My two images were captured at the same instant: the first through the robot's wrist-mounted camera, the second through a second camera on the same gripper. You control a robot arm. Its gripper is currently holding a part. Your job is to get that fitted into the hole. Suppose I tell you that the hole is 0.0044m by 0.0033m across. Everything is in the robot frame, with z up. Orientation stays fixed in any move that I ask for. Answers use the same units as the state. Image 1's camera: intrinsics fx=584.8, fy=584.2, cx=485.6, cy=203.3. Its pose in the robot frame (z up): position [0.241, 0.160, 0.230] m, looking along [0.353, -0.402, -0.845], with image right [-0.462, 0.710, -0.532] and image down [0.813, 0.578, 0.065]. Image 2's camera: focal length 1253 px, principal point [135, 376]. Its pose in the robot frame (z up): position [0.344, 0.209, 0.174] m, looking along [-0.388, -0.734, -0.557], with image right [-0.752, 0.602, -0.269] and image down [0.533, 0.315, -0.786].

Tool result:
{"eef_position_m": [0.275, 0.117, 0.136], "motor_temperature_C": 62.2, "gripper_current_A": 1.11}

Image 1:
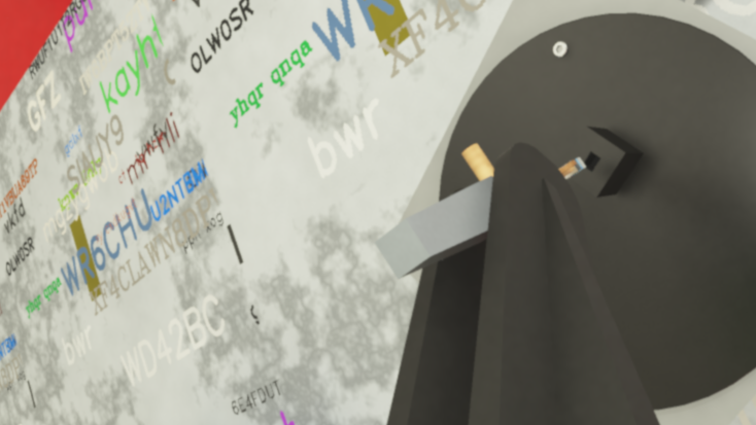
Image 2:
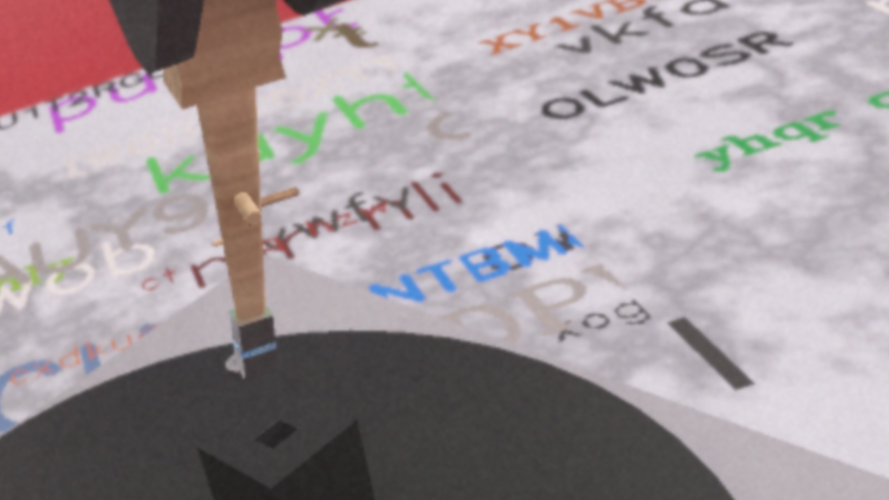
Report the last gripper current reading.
1.11 A
